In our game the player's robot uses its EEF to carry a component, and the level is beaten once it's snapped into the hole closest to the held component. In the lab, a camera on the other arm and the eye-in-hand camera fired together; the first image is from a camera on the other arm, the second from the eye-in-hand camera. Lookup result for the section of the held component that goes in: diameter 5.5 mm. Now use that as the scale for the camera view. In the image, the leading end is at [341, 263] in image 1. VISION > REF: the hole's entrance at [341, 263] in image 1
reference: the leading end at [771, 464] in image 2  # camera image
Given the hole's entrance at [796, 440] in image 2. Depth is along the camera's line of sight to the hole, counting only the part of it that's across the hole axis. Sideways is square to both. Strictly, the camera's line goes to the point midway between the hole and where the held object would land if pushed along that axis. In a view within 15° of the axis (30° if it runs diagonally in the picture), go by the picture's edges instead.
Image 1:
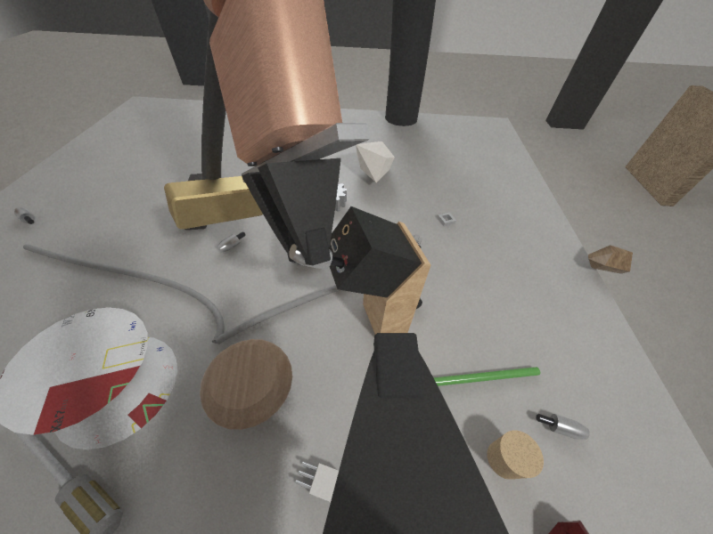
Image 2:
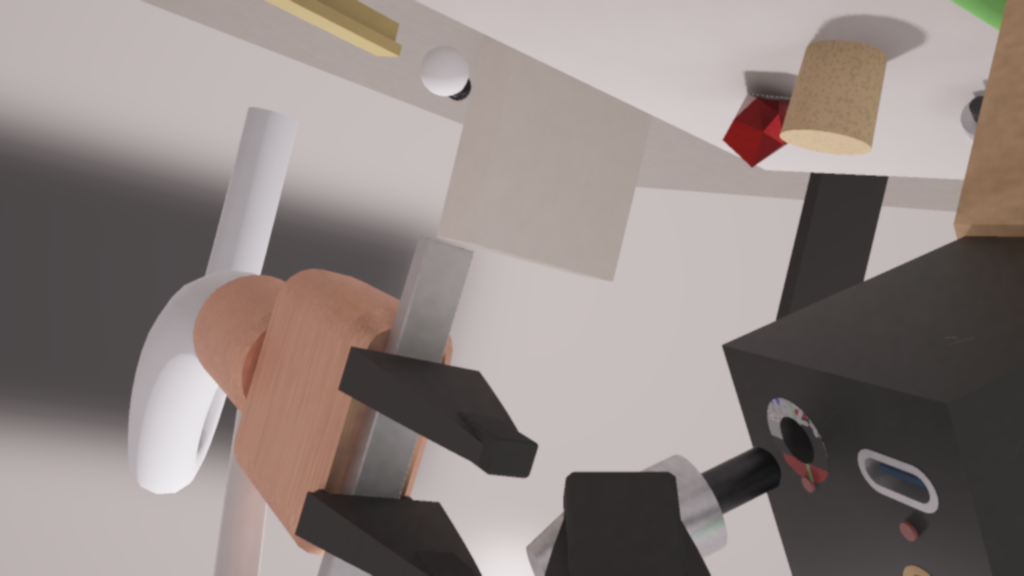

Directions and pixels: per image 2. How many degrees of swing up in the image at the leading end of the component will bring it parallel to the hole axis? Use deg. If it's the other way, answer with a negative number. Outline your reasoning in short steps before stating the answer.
Leading end at [771, 464]
10 mm back along its center line: [703, 497]
If it were straight, that would be at [703, 497]
The difference has a component of 0.0 px down in the image
At about 8.63 px/mm, that's 0.0 / 8.63 = 0.0 mm
Its rear end leans asin(0.0 / 10) = 0° that way
So: 0

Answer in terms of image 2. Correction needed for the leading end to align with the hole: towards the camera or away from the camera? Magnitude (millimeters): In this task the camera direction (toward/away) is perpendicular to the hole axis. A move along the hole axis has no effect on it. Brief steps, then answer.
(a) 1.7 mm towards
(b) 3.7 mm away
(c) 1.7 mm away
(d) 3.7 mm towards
Image 2: leading end at [771, 464], hole at [796, 440]
Image 1: leading end at [341, 263], hole at [341, 263]
Let g be the gap along the axis, d the offset away from image 2's camera, and s the offset downward in image 2
s ≈ 1.2 mm
In image 2 it looks 4.2 mm out along the axis: 0.89 g + 0.46 d = 4.2
In image 1 it looks 0.1 mm out along the axis: 0.82 g - 0.56 d - 0.11 s = 0.1
Solving: g = 2.8 mm, d = 3.7 mm
So: d

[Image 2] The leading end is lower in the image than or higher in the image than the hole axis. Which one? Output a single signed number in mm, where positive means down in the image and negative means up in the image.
1.2
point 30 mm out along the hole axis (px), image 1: [297, 253]
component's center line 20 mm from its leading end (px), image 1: [312, 256]
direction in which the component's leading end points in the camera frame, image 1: [0.78, 0.17, 0.61]
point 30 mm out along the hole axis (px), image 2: [581, 547]
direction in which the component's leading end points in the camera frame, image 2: [0.90, -0.36, 0.25]
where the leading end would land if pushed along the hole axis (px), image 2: [789, 455]
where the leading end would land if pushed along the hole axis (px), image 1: [345, 263]
